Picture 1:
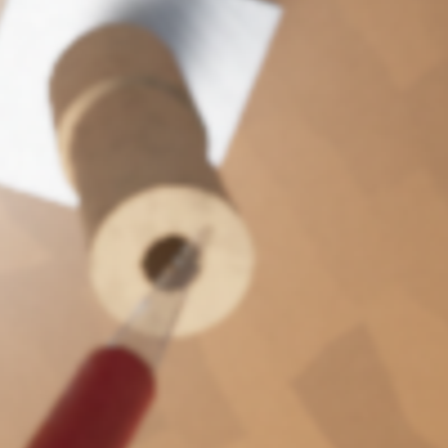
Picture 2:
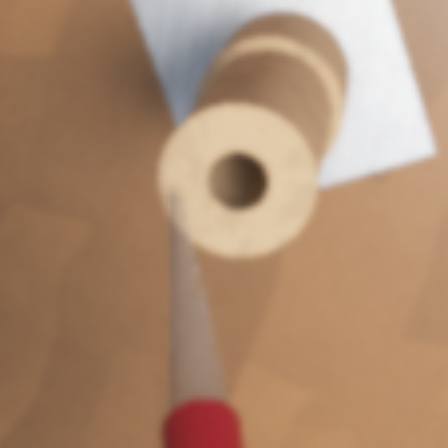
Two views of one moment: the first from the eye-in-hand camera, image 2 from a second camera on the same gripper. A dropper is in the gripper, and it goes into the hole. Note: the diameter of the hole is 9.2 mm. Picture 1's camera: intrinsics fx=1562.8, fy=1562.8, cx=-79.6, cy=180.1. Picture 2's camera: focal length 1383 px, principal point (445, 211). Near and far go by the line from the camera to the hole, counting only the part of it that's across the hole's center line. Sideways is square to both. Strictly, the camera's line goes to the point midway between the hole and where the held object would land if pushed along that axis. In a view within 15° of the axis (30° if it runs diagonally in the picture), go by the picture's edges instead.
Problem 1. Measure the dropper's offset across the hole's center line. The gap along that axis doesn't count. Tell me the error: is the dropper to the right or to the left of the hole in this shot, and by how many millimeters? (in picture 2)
To the left, 6.9 millimeters

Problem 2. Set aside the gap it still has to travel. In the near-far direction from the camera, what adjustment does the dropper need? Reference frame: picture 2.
Move it nearer the camera.

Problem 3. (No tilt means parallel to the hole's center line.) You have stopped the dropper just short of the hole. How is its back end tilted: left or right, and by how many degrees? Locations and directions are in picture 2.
Right, 18°

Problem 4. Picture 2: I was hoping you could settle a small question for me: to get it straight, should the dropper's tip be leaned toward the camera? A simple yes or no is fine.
No
